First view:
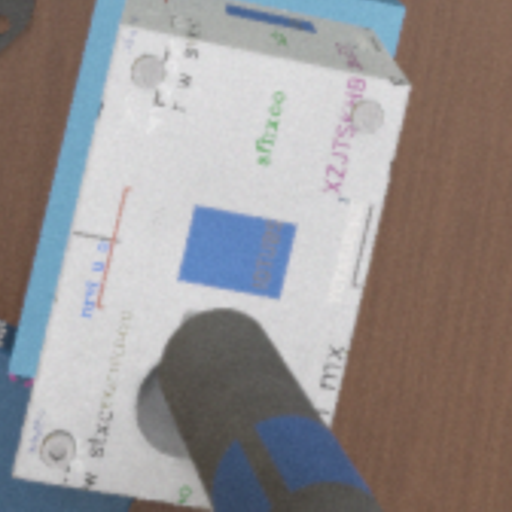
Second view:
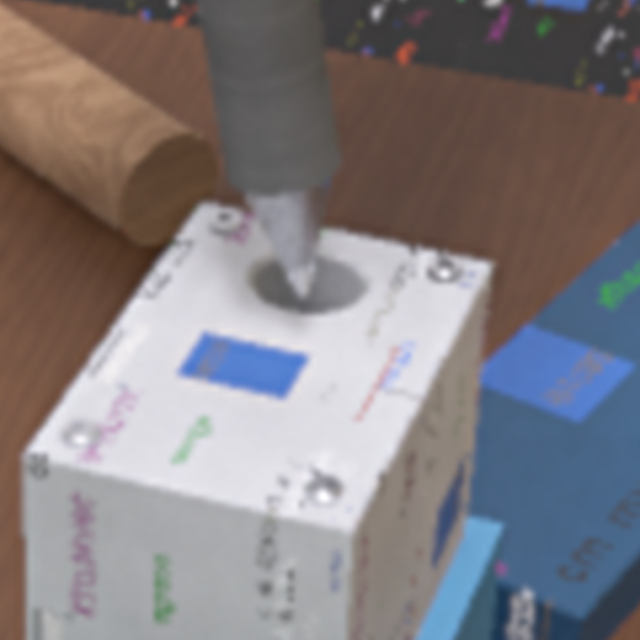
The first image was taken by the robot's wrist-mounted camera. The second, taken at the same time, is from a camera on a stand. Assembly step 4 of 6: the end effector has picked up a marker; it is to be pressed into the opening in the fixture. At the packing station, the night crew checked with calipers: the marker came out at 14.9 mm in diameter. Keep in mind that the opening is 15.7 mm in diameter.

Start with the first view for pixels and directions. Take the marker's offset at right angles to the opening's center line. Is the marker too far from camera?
No
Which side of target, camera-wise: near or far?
Near.
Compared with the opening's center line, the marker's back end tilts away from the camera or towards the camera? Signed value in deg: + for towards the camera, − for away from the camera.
0
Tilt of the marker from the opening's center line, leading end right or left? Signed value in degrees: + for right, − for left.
-11
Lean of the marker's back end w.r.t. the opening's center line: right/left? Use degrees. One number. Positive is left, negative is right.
-11
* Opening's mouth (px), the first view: (189, 407)
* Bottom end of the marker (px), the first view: (188, 314)
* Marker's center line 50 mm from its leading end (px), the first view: (273, 472)
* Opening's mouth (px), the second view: (309, 279)
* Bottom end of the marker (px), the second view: (303, 292)
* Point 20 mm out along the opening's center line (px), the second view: (316, 153)
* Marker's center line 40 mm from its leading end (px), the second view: (260, 18)
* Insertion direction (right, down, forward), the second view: [-0.04, 0.81, 0.59]
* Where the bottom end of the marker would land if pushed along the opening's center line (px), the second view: (300, 346)
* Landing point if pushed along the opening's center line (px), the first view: (188, 293)
